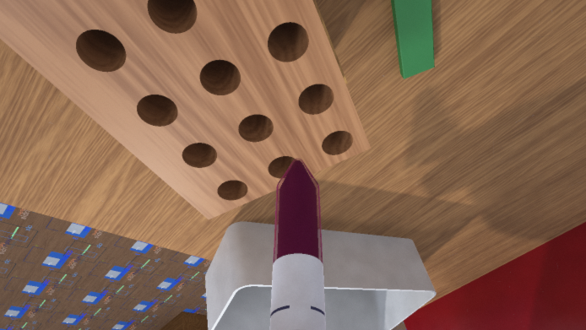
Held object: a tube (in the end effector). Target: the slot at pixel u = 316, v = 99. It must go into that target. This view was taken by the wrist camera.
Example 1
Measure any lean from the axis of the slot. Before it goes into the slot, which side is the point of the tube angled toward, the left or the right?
It's angled toward the right.
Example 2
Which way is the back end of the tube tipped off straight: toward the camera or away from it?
The back end is tipped toward the camera.
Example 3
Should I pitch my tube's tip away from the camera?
No.
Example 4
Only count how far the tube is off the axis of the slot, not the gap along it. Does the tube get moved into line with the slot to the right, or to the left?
right
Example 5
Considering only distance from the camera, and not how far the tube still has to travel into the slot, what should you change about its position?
Move it farther from the camera
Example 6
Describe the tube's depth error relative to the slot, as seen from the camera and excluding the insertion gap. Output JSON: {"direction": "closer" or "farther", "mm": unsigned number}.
{"direction": "closer", "mm": 12}
